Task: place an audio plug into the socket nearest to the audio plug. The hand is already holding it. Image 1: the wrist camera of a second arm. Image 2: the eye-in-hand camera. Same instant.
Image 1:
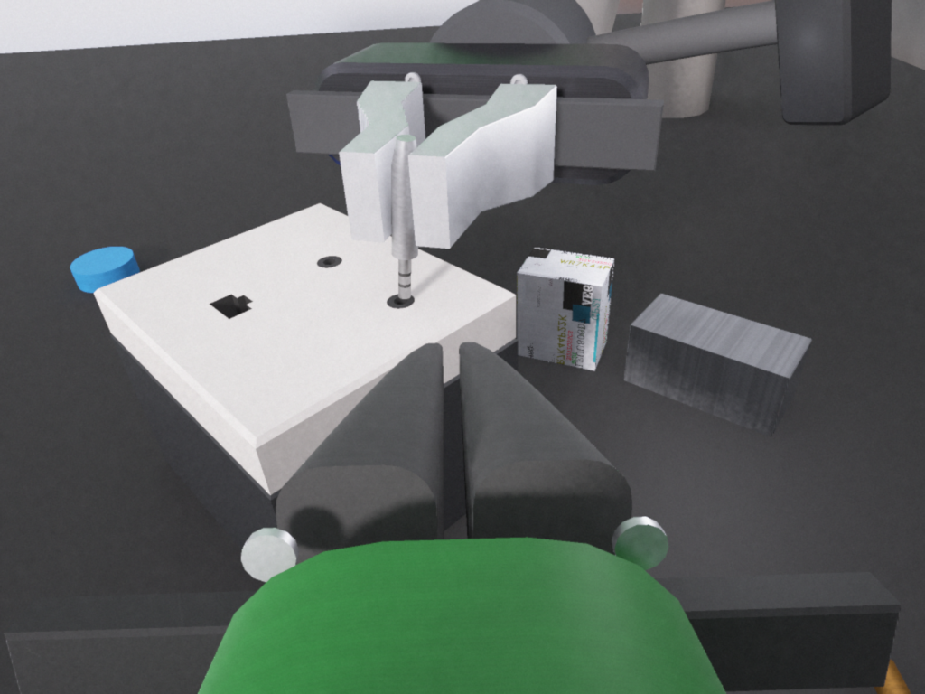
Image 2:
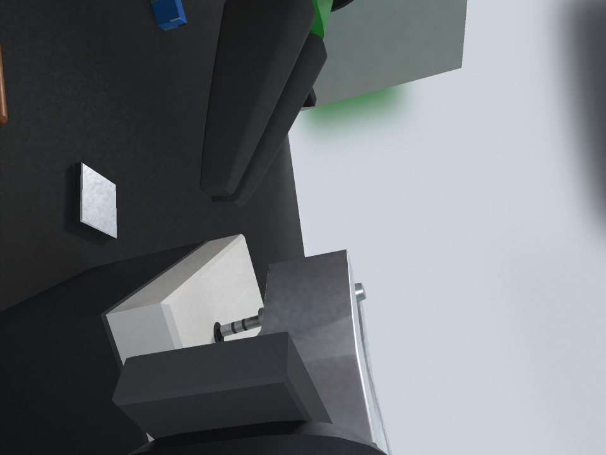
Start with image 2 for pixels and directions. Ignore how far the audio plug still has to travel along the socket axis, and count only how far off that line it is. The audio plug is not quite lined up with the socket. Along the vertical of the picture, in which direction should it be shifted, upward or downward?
Downward
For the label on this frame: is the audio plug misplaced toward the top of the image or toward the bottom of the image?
Top
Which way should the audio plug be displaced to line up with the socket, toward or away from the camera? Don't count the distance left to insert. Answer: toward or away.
away
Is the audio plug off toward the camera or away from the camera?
toward the camera
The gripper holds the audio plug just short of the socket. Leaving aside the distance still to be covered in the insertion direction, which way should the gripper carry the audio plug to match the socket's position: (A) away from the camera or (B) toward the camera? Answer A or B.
A
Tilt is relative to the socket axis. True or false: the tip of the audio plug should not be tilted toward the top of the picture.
False
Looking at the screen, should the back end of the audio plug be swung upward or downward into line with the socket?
downward
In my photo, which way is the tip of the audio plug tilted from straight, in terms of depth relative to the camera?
Away from the camera
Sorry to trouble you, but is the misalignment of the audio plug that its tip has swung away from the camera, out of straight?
Yes
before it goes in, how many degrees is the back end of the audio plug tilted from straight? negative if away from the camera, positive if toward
+5°
